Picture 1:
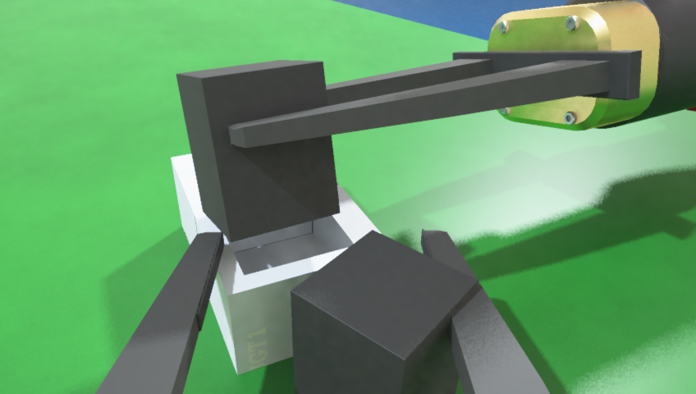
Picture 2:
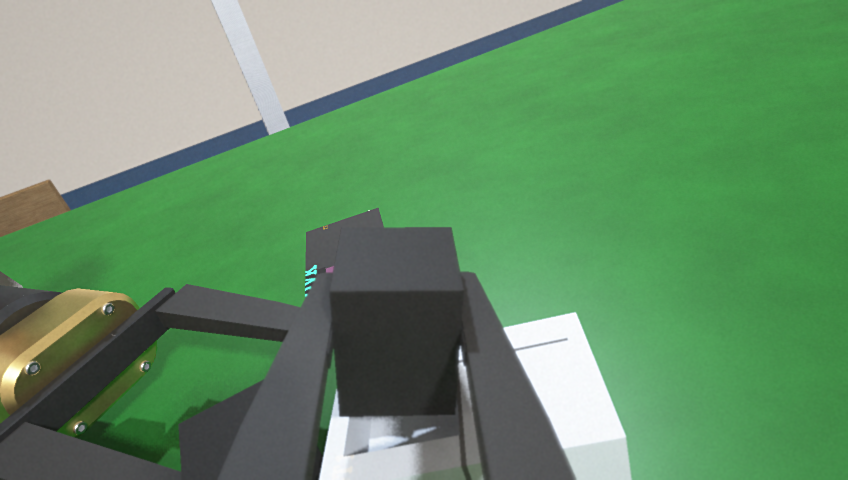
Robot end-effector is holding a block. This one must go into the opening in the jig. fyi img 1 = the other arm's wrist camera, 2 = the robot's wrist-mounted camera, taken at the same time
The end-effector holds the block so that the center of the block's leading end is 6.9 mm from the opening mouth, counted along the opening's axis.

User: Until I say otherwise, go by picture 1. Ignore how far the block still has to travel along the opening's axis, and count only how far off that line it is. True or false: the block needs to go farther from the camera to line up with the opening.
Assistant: True
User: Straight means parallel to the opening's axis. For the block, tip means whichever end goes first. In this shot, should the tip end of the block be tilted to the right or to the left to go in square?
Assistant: It should be tilted to the left.
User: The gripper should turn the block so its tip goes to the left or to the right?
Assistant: So the tip goes to the left.
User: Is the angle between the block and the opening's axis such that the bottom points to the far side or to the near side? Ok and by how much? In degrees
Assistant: near side, 16°
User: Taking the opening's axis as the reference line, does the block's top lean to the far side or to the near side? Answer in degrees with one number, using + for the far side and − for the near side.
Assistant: 16
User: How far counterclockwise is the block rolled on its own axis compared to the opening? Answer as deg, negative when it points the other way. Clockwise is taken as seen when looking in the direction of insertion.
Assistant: 3
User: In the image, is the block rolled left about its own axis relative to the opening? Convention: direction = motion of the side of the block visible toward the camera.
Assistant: no
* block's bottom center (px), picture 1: (268, 212)
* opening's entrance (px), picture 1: (282, 227)
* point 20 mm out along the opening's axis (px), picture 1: (279, 174)
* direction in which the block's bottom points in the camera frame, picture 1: [0.10, 0.95, 0.30]
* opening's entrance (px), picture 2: (402, 400)
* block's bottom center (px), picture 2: (397, 375)
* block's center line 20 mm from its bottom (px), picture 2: (397, 325)
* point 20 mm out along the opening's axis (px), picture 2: (383, 353)
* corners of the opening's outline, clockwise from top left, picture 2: (355, 371), (453, 350), (459, 435), (342, 457)
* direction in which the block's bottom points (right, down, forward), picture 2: [-0.02, 0.87, 0.49]
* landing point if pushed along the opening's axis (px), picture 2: (403, 390)
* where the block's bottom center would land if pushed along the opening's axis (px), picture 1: (269, 230)
